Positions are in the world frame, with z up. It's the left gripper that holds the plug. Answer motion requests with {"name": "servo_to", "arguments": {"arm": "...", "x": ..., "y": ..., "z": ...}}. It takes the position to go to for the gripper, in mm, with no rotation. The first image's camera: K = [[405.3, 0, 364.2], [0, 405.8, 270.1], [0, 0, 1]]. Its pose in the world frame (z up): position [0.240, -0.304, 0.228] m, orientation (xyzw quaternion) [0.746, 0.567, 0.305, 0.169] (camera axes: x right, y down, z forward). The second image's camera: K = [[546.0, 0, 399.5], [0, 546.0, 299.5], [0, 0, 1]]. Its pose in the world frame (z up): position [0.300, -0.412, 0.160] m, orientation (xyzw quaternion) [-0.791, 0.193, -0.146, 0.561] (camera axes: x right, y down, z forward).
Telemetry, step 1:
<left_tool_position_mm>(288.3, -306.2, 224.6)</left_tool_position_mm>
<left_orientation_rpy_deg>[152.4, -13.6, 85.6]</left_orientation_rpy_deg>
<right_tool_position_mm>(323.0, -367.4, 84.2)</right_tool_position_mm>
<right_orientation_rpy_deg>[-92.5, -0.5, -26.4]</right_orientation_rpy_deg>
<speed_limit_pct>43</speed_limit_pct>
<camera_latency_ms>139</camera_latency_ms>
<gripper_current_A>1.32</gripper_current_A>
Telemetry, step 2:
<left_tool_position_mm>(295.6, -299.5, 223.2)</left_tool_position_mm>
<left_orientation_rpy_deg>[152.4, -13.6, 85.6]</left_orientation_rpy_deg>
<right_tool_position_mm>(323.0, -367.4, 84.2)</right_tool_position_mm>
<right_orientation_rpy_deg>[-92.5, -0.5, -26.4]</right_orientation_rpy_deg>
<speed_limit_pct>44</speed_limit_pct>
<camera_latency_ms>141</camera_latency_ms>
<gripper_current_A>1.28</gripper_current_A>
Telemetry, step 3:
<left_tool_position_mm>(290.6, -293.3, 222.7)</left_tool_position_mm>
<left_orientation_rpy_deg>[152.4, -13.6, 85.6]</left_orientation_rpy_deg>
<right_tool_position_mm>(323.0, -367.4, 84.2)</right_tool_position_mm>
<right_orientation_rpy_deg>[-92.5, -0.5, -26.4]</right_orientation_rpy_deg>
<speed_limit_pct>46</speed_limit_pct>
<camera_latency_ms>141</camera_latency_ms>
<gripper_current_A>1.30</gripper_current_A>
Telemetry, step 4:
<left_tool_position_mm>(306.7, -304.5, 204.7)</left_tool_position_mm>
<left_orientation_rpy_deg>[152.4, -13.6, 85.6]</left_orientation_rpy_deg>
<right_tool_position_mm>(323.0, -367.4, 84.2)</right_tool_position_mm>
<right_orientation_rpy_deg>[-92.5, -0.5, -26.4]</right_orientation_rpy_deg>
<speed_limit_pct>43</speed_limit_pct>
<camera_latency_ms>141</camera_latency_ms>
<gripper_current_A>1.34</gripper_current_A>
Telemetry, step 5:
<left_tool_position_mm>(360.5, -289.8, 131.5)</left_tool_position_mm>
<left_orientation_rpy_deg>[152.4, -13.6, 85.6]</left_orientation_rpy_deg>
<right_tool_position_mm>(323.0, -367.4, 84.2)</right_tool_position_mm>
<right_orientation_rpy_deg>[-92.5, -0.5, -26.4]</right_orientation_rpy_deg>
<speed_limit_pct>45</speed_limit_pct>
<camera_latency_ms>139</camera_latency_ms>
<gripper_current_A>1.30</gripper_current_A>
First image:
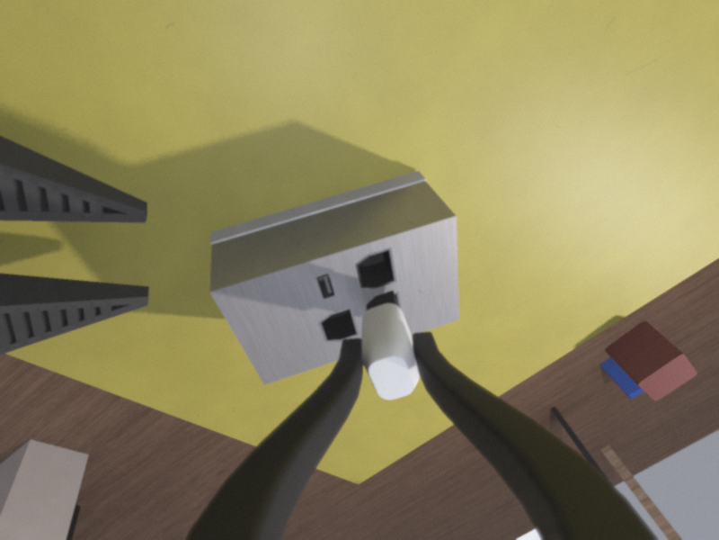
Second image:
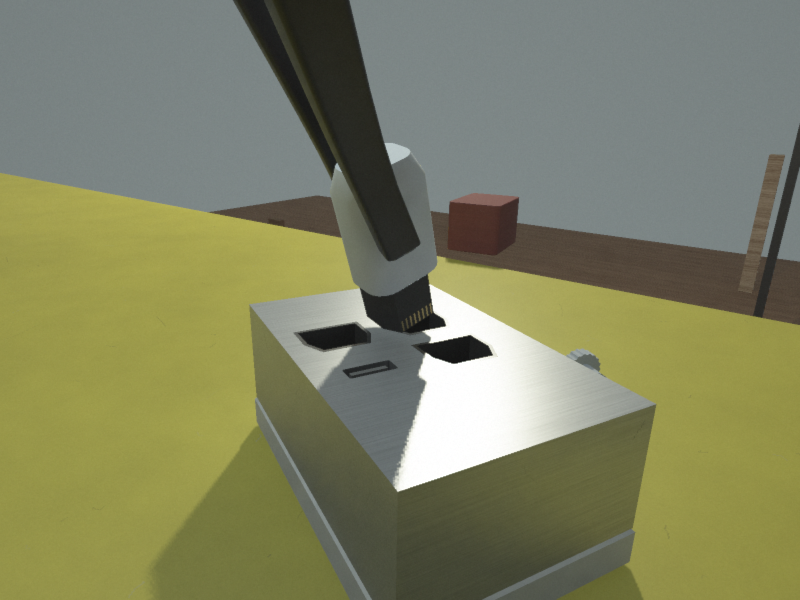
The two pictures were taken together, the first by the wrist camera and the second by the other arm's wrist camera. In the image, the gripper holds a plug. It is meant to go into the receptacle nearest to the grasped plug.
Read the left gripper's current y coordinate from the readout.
-289.8
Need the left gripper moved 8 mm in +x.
{"name": "servo_to", "arguments": {"arm": "left", "x": 368.5, "y": -289.8, "z": 131.5}}
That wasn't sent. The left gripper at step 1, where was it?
(288.3, -306.2, 224.6)
